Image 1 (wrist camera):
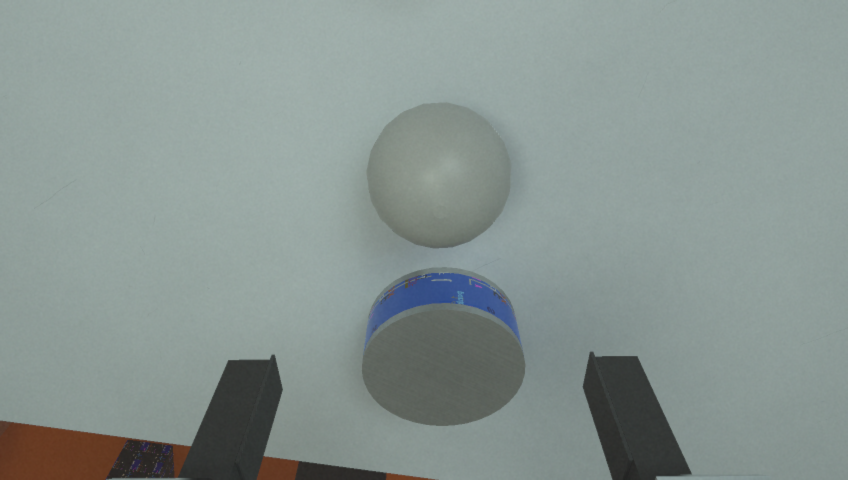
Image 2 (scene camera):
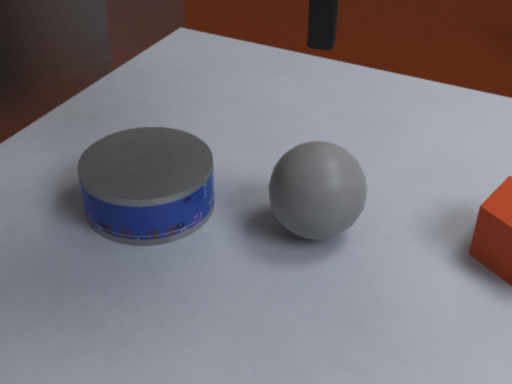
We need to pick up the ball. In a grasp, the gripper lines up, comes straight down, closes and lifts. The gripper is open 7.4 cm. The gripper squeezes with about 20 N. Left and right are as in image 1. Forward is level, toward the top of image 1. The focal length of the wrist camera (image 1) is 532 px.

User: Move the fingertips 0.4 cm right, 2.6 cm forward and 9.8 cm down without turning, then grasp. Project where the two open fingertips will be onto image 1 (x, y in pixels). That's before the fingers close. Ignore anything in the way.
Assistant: (341, 124) and (541, 121)

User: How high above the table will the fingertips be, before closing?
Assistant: 4.2 cm

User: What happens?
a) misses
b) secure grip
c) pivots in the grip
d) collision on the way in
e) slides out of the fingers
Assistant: e

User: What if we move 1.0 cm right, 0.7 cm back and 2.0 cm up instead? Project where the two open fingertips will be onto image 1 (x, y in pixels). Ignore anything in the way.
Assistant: (309, 463) and (651, 460)

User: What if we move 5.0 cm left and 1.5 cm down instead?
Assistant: (105, 329) and (382, 326)
